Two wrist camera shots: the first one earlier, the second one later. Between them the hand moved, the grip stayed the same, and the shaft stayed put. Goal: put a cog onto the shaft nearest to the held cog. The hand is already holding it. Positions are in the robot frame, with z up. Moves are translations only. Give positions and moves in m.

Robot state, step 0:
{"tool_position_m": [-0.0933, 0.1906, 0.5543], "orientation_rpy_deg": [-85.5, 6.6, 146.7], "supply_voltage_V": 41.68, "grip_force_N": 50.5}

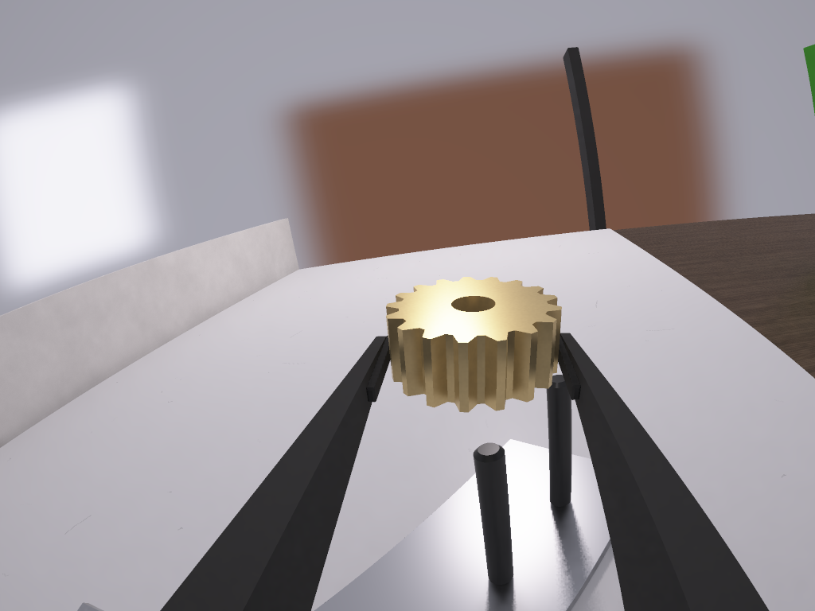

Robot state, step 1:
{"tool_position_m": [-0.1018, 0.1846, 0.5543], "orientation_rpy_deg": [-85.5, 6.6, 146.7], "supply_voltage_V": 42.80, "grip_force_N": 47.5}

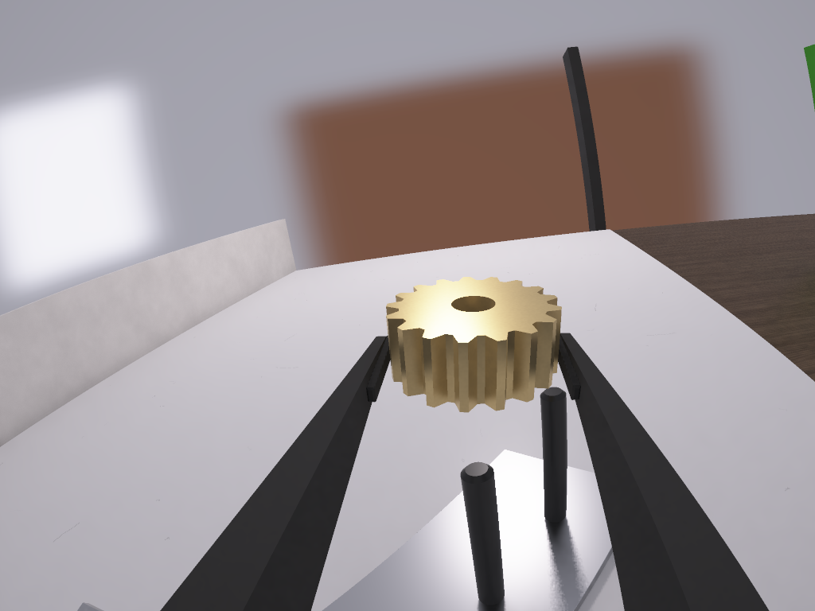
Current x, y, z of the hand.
[-0.1018, 0.1846, 0.5543]
